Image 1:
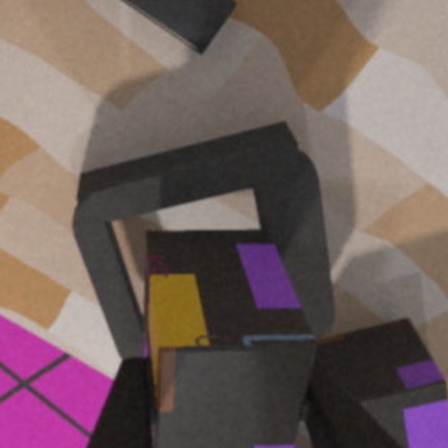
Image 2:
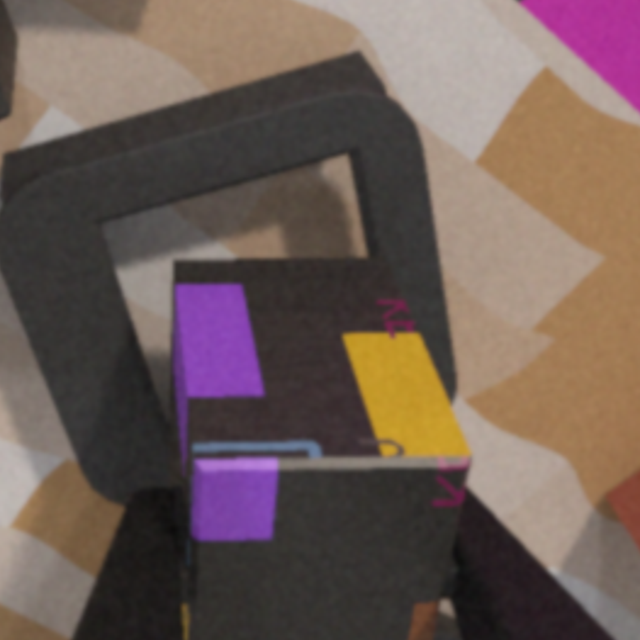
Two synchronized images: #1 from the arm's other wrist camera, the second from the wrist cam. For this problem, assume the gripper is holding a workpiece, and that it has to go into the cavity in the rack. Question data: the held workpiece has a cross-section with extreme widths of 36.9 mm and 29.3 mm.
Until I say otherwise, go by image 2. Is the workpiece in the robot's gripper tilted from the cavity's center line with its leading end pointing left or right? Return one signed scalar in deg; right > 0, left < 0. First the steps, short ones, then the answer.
Leading end at (269, 365)
30 mm back along its center line: (300, 503)
If it were straight, that would be at (309, 502)
The difference has a component of 9.0 px left
At about 8.11 px/mm, that's 9.0 / 8.11 = 1.1 mm
Its tail end leans asin(1.1 / 30) = 2° that way, so its leading end points right
Final answer: 2
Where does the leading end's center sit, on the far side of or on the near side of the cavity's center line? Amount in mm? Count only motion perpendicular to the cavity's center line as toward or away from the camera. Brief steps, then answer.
Image 2: leading end at (269, 365), cavity at (257, 319)
Image 1: leading end at (200, 290), cavity at (199, 277)
Let g be the gap along the axis, d the offset away from image 2's camera, and s the offset to the right in image 2
s ≈ -0.2 mm
In image 2 it looks 7.0 mm out along the axis: 0.55 g + 0.83 d = 7.0
In image 1 it looks 3.4 mm out along the axis: 0.57 g - 0.82 d + 0.09 s = 3.4
Solving: g = 9.3 mm, d = 2.3 mm
Final answer: 2.3 mm to the far side
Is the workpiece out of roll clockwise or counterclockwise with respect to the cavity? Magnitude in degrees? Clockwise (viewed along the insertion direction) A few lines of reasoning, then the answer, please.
Across its leading end, its midline runs from (175, 366) to (363, 364)
Matched to the cavity, that would run from (178, 387) to (362, 342)
So it's rolled about 16° clockwise
Final answer: 16° clockwise
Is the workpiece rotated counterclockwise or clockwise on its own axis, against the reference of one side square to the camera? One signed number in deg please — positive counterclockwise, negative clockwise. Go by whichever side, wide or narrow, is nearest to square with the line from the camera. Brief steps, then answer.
Across its leading end, its midline runs from (175, 366) to (363, 364)
Square to the camera, that would run from (177, 385) to (362, 345)
So it's rolled about 14° clockwise
Final answer: -14
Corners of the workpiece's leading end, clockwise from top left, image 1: (148, 231), (262, 230), (247, 343), (145, 344)
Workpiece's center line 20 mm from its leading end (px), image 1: (211, 341)
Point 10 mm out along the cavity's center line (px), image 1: (202, 299)
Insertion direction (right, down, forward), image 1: [0.01, -0.55, 0.84]
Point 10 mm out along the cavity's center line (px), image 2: (267, 356)
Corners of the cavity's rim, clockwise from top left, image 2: (99, 227), (351, 157), (396, 400), (177, 457)
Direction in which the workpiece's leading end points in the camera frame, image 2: [-0.03, -0.54, 0.84]
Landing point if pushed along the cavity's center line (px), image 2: (259, 331)
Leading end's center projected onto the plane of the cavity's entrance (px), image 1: (197, 271)
